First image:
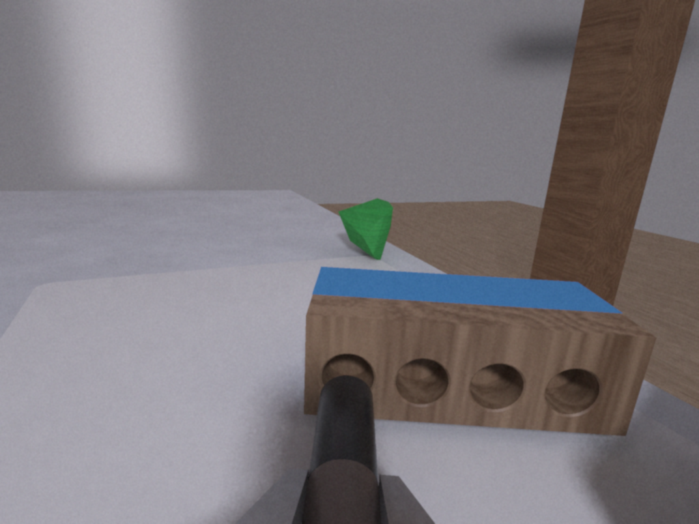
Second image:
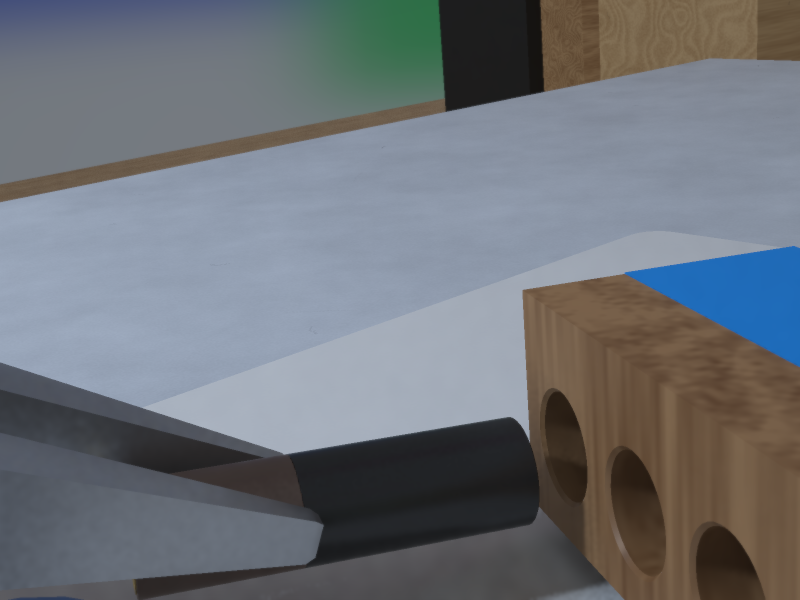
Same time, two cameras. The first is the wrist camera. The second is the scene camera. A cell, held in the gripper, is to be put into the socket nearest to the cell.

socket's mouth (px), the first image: [347, 378]
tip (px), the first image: [346, 398]
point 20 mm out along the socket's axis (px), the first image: [345, 414]
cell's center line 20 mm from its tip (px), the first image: [344, 438]
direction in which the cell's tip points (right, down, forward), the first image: [0.02, -0.28, 0.96]
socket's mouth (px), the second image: [562, 447]
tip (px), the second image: [519, 470]
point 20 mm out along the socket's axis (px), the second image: [450, 468]
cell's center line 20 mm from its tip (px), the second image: [406, 490]
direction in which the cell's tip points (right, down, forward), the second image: [0.96, -0.13, 0.26]
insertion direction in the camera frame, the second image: [0.96, -0.15, 0.24]
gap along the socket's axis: 7.9 mm
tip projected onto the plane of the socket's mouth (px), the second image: [563, 461]
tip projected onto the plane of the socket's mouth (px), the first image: [347, 384]

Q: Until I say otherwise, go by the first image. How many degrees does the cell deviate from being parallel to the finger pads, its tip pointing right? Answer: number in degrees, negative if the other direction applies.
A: -1

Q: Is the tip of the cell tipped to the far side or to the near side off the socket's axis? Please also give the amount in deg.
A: 1° to the far side

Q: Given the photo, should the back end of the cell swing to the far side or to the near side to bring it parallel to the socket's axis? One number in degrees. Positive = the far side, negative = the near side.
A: 1

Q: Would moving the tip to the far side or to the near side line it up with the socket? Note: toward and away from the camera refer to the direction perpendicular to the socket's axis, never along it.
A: near side

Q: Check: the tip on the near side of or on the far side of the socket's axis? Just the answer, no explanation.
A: far side

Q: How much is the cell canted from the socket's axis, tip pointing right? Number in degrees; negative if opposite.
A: -1

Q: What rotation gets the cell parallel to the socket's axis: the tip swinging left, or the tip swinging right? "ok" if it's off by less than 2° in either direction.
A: ok

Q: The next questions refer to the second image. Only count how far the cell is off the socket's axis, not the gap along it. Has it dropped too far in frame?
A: Yes

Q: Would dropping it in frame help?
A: No
